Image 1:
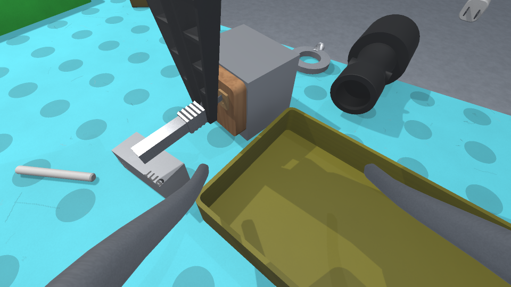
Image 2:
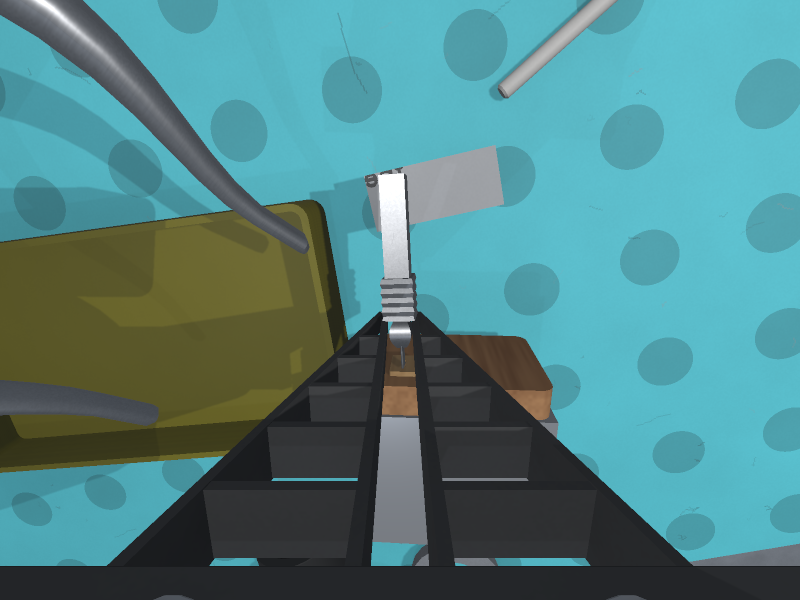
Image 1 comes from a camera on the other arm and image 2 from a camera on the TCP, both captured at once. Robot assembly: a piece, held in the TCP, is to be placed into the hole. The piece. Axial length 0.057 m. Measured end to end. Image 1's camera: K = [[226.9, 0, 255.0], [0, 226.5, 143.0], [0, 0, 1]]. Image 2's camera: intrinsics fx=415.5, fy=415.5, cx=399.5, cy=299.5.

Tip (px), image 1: [221, 97]
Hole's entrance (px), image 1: [222, 100]
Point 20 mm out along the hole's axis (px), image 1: [195, 115]
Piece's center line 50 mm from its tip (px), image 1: [150, 147]
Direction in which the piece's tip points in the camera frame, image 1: [0.68, -0.61, 0.41]
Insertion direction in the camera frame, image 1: [0.72, -0.53, 0.45]
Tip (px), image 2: [403, 365]
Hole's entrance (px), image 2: [403, 363]
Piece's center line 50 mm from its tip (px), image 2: [394, 201]
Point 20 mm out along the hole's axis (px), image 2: [404, 303]
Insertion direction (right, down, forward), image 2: [0.00, 0.96, 0.29]
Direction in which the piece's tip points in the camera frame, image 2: [0.05, 0.98, 0.21]
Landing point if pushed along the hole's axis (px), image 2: [403, 366]
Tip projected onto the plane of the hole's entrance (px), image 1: [222, 97]

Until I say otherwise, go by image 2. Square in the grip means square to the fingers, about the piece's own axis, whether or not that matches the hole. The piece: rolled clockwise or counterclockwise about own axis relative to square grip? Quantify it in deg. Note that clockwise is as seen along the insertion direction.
Hard to tell from this view: probably between 35.0° clockwise and 3.0° clockwise. I'd look again from closer, or from another side.

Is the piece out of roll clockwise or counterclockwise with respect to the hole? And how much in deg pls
Unclear from this view: somewhere between 15.0° clockwise and 17.0° counterclockwise. A closer look or another angle would help.

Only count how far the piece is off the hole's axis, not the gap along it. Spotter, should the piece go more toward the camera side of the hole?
No

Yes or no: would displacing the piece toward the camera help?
No

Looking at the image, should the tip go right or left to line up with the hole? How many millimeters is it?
Right, 0.2 mm

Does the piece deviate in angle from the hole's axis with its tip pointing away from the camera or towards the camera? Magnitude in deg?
Towards, 4.6°

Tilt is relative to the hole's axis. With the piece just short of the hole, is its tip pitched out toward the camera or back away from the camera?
Out toward the camera

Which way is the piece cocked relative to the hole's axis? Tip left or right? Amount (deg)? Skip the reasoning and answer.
Right, 3.0°

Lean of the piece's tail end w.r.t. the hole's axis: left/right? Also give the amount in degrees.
Left, 3.0°

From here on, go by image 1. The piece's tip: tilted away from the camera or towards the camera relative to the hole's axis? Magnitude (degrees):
Towards, 0.9°
